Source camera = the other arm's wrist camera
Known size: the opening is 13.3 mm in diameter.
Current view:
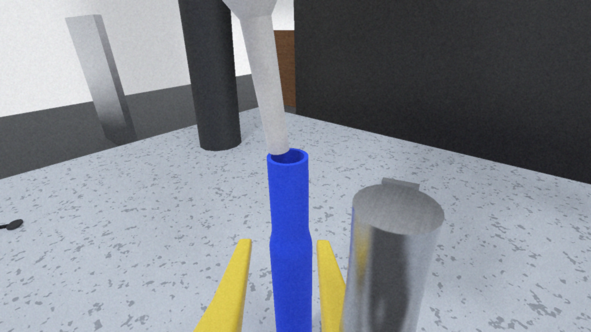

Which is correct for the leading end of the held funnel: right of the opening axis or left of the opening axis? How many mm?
3.3 mm left
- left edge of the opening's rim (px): (270, 156)
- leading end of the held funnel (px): (279, 150)

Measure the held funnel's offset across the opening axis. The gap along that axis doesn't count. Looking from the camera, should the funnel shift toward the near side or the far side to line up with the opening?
Near side
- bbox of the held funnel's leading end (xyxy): [268, 145, 289, 154]

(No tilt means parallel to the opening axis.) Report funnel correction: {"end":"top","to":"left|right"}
{"end":"top","to":"right"}
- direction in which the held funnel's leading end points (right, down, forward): [0.13, 0.88, 0.46]
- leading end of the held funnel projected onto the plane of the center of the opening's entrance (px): (279, 153)

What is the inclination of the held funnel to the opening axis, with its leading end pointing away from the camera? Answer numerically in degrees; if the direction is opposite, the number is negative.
1
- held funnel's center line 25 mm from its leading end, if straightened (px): (275, 86)
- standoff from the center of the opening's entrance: 1.6 mm
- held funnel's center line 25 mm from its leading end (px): (267, 87)
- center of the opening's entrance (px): (287, 156)
